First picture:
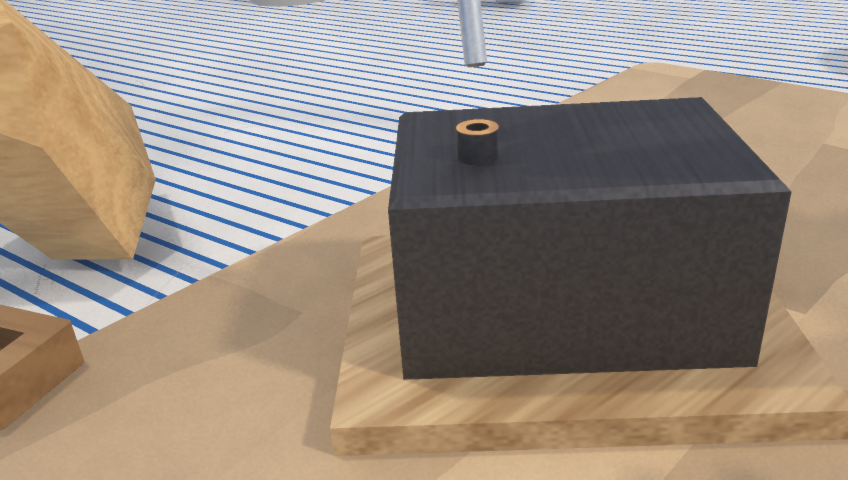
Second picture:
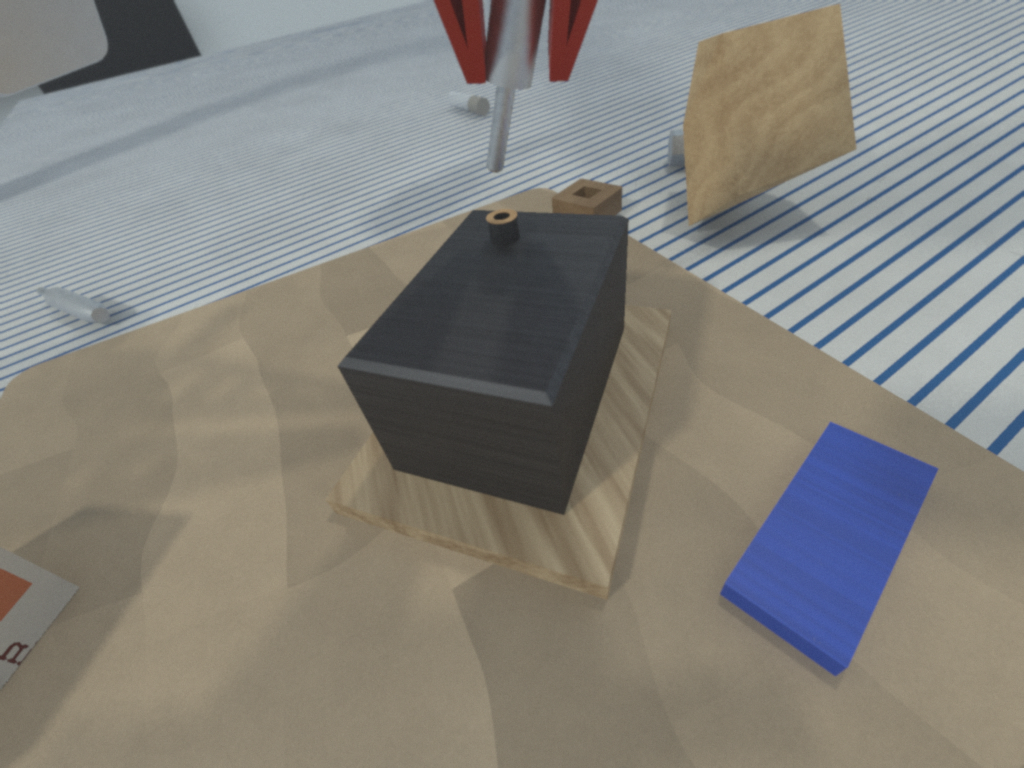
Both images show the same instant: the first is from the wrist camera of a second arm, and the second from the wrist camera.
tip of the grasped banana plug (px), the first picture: (476, 66)
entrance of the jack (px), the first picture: (477, 127)
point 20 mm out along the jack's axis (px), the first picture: (474, 16)
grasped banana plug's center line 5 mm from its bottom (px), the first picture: (473, 37)
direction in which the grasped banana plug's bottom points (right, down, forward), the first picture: [0.13, 0.97, 0.20]
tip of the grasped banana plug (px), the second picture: (494, 170)
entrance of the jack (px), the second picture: (501, 216)
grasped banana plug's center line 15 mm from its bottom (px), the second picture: (504, 97)
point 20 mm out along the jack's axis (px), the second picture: (487, 128)
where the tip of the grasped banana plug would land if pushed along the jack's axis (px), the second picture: (501, 216)
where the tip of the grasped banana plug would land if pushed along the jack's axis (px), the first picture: (477, 127)
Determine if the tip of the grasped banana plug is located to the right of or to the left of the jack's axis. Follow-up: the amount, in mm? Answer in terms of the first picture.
0.1 mm right
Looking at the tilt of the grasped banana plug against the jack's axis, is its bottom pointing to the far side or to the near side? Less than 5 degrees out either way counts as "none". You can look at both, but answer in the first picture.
near side
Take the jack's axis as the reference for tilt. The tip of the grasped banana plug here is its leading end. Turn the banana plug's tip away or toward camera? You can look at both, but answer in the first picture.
away
